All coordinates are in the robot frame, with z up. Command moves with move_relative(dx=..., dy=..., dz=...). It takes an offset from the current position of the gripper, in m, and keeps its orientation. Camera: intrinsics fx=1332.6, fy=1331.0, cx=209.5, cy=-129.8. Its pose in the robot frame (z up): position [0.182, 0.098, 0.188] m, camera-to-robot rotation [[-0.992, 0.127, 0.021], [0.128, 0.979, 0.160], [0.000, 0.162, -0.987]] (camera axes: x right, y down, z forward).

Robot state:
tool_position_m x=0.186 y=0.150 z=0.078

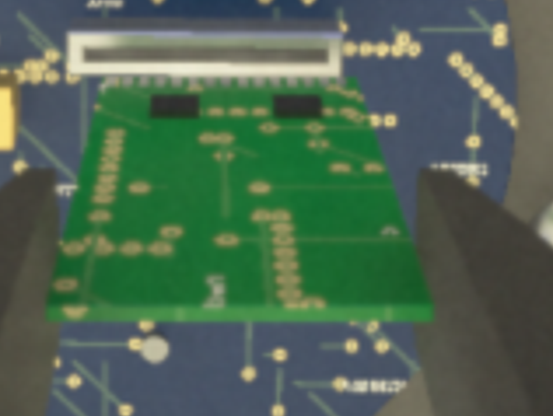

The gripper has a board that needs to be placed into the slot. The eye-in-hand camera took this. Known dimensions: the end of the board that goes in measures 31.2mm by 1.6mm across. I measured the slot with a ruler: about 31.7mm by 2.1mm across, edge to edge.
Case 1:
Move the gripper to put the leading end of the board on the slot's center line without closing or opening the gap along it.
move_relative(dx=0.003, dy=-0.002, dz=0.000)
